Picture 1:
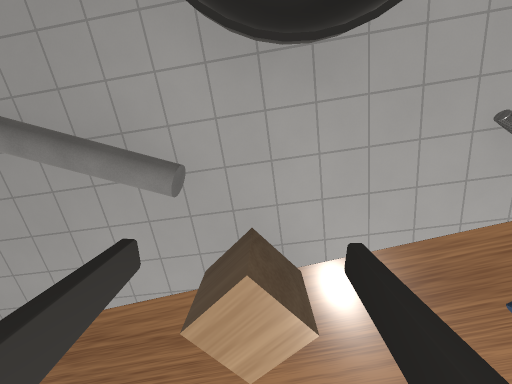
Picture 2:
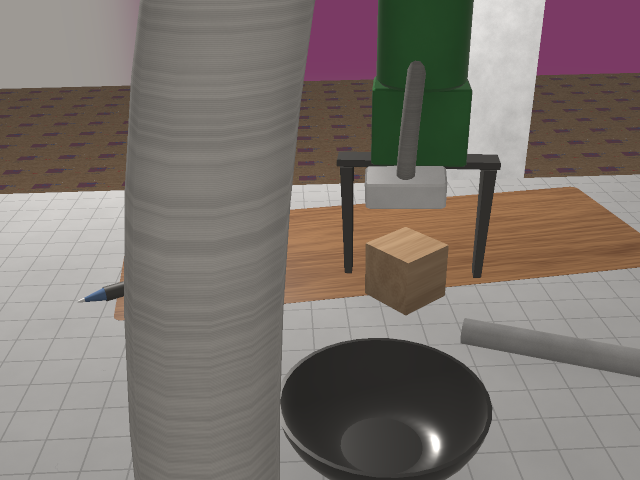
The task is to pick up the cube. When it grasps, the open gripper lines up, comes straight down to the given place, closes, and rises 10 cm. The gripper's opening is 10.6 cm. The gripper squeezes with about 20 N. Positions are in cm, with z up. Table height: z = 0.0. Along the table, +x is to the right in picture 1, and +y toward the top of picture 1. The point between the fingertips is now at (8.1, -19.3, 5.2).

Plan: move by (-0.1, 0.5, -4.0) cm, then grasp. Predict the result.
The fingers miss it, and close on air.

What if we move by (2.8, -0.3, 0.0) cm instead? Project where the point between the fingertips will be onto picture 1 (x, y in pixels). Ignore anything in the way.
(295, 260)

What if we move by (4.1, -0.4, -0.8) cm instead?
(317, 254)

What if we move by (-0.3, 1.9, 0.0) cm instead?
(234, 220)
